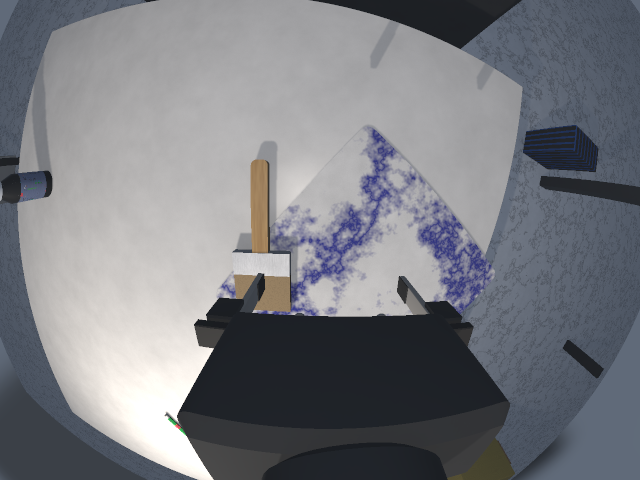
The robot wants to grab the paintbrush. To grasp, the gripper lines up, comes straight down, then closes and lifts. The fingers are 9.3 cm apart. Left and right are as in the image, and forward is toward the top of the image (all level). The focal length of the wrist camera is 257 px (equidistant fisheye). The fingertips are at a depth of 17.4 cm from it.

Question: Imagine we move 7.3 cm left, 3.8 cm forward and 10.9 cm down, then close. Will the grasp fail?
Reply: No.
